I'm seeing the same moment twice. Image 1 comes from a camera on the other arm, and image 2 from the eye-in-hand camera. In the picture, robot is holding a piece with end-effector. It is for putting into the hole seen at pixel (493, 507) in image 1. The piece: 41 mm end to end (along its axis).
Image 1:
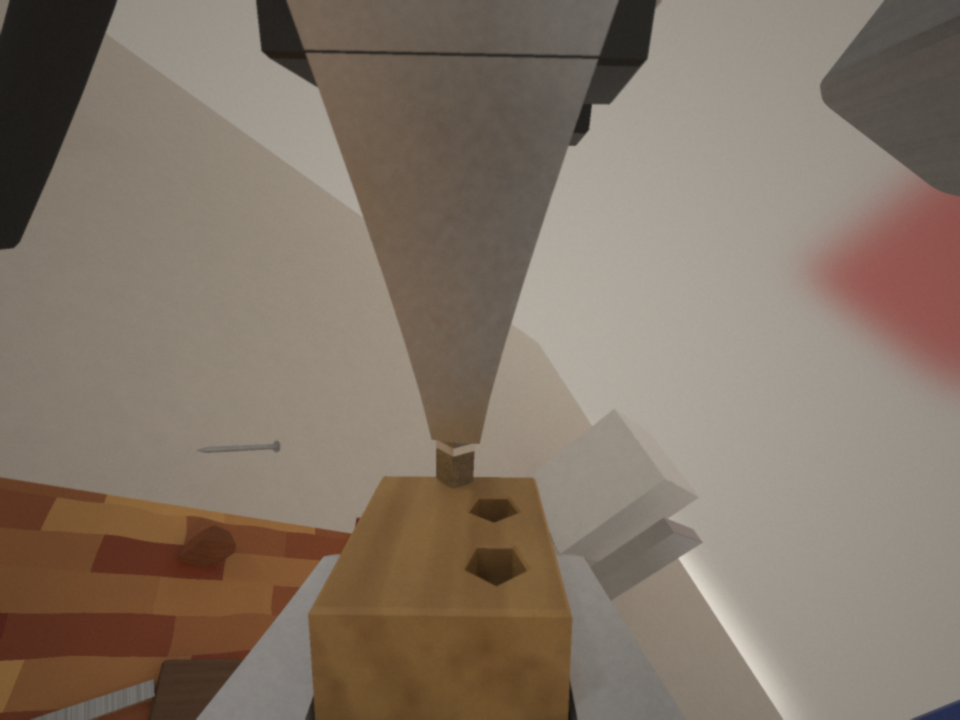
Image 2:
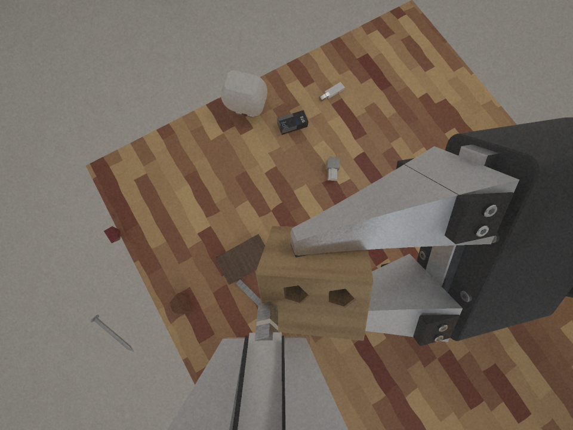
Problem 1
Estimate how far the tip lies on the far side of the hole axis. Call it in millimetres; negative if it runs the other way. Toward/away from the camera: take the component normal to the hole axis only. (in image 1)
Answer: 11.3
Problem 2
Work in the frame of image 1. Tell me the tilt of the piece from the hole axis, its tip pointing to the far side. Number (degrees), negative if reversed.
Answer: 10
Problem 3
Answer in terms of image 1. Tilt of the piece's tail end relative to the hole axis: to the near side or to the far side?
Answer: near side
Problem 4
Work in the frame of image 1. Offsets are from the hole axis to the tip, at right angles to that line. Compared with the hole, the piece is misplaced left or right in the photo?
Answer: Left
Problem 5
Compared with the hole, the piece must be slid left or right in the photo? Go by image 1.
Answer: Right
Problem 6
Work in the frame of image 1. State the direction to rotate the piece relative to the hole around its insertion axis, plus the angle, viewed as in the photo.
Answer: counterclockwise, 5°
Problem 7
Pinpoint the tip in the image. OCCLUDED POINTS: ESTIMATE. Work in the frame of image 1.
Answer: (455, 477)
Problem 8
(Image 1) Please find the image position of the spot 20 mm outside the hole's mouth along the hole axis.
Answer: (494, 406)
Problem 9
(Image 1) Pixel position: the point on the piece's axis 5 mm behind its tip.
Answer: (455, 457)
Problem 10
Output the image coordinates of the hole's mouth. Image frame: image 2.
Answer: (294, 294)
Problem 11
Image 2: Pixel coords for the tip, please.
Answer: (267, 308)
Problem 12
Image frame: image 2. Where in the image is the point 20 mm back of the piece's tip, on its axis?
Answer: (264, 359)
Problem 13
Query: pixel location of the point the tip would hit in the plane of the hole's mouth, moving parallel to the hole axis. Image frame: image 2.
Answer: (267, 306)
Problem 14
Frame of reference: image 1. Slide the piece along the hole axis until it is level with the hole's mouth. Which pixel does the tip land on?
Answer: (455, 481)
